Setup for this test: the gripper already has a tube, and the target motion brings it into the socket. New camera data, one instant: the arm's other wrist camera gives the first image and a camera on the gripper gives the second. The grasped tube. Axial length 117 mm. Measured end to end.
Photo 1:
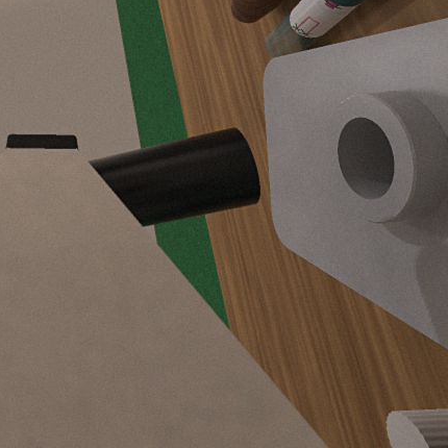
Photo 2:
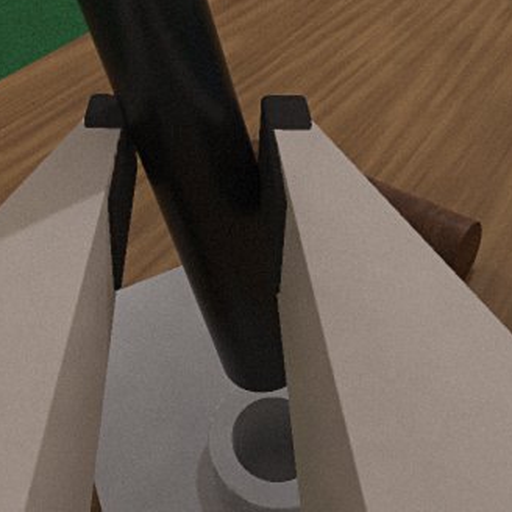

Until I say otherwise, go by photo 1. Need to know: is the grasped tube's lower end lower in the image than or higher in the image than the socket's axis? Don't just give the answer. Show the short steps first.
Tip at x=243, y=165, socket at x=363, y=158
Gap along the axis ≈ 27.8 mm
Pushed straight in, it lands at x=359, y=155
Its miss has a component of 3.4 px toward the top of the picture
Scale that way ≈ 4.13 px/mm
Offset = 3.4 / 4.13 = 0.8 mm
Answer: higher
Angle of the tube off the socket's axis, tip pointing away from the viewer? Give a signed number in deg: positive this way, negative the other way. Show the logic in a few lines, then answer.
Tip at x=243, y=165
20 mm back along its center line: x=163, y=182
If it were straight, that would be at x=162, y=172
The difference has a component of 1.5 px away from the viewer
At about 0.81 px/mm, that's 1.5 / 0.81 = 1.9 mm
Its tail end leans asin(1.9 / 20) = 5° that way, so its tip points toward the viewer
Answer: -5
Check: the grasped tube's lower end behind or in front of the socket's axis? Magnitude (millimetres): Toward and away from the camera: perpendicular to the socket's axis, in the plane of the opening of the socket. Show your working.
Photo 1: tip at x=243, y=165, socket at x=363, y=158
Photo 2: tip at x=265, y=349, socket at x=274, y=437
Let g be the gap along the axis, d the offset away from photo 1's camera, and s the offset downward in photo 1
s ≈ -0.8 mm
In photo 1 it looks 24.1 mm out along the axis: 0.85 g + 0.53 d = 24.1
In photo 2 it looks 0.1 mm across the axis (right is positive): -0.54 d - 0.84 s = 0.1
Solving: g = 27.7 mm, d = 1.1 mm
Answer: behind, 1.1 mm
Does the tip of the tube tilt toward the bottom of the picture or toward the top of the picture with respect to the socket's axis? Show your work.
Tip at x=243, y=165
20 mm back along its center line: x=163, y=182
If it were straight, that would be at x=162, y=172
The difference has a component of 10.3 px toward the bottom of the picture
At about 3.93 px/mm, that's 10.3 / 3.93 = 2.6 mm
Its tail end leans asin(2.6 / 20) = 7° that way, so its tip points toward the top of the picture
Answer: up
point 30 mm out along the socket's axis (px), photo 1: x=236, y=169
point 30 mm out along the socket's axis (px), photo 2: x=265, y=348
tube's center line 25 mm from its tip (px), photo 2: x=236, y=265
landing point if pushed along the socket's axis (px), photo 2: x=274, y=431
